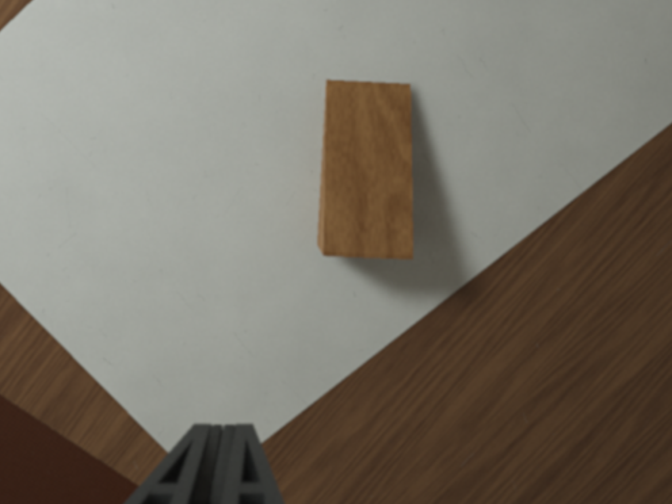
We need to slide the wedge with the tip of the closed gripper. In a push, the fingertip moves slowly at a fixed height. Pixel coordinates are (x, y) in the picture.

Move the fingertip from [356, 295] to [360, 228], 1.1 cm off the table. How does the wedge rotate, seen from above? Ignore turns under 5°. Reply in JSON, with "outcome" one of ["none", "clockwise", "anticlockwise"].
{"outcome": "none"}

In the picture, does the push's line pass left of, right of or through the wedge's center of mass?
Through it

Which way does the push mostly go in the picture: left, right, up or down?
up
